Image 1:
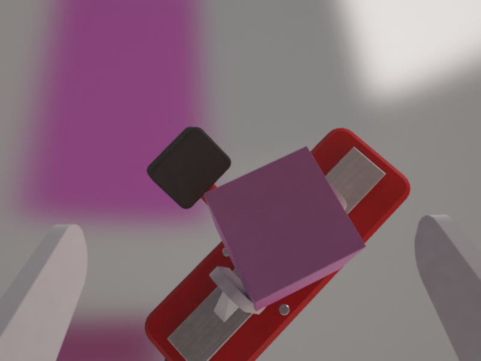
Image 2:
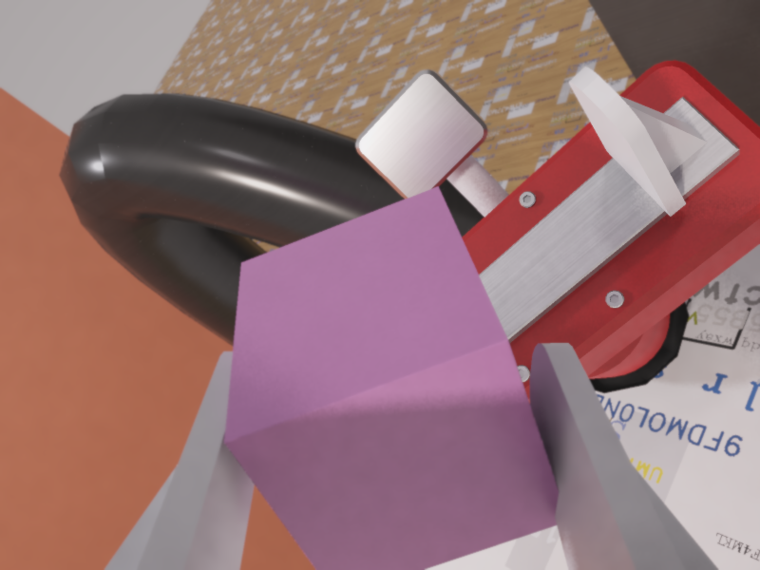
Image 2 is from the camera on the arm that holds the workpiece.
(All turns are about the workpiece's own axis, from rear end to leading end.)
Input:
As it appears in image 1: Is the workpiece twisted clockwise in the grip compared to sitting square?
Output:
yes

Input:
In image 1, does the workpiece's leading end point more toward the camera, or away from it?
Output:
toward

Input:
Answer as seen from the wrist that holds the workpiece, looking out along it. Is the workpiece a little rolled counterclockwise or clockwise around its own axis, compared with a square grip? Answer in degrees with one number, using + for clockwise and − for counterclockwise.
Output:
-19

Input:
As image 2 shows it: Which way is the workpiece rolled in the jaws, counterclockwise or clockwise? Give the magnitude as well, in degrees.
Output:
19° counterclockwise
